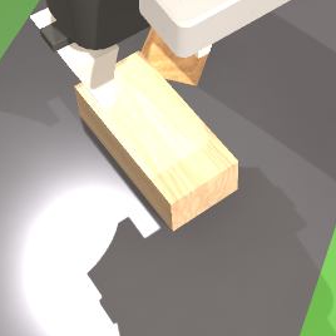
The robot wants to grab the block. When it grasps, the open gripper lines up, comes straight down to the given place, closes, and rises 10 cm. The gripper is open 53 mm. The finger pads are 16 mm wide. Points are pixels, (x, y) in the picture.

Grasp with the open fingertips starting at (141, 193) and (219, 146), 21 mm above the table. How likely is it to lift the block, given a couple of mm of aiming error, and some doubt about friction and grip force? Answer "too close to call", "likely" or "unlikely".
too close to call
